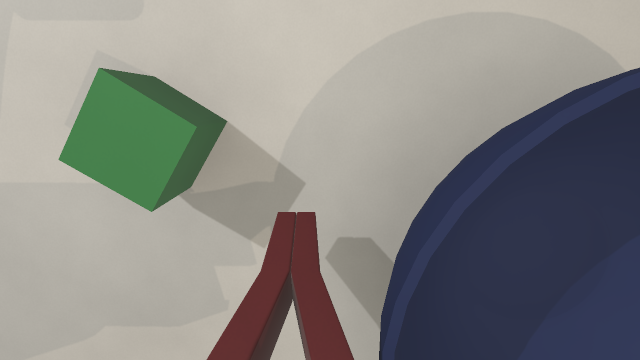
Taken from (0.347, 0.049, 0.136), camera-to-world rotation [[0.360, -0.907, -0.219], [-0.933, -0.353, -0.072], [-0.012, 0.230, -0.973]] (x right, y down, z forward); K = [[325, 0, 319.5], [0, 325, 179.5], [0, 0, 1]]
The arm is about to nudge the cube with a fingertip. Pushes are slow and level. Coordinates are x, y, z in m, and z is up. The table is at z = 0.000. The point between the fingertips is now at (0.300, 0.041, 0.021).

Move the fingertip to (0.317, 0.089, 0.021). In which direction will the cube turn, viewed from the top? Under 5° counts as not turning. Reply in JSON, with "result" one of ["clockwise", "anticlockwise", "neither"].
{"result": "anticlockwise"}
